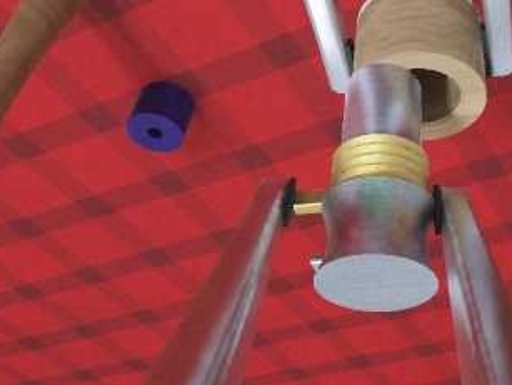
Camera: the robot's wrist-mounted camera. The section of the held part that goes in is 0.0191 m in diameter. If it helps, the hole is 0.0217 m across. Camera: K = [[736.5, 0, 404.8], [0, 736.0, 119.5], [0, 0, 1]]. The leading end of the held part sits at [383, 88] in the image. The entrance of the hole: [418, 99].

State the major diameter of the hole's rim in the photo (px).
84
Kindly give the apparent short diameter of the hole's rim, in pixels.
54
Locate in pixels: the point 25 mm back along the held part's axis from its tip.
[380, 168]
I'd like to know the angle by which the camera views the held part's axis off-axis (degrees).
48
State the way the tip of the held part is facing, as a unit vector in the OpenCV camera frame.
[0.01, -0.77, 0.63]
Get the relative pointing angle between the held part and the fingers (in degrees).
31
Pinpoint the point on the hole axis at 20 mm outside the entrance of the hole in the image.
[418, 161]
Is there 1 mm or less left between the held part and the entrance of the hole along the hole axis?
yes
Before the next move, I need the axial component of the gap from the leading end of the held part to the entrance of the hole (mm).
0.1
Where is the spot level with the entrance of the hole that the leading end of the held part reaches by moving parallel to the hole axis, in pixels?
[383, 87]
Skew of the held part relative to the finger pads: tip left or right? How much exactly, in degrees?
0°
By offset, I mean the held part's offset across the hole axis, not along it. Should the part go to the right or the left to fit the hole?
It should go to the right.
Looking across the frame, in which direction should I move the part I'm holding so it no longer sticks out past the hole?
To the right.
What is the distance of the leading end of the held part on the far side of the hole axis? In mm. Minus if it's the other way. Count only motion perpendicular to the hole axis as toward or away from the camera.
-4.3
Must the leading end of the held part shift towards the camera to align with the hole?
no
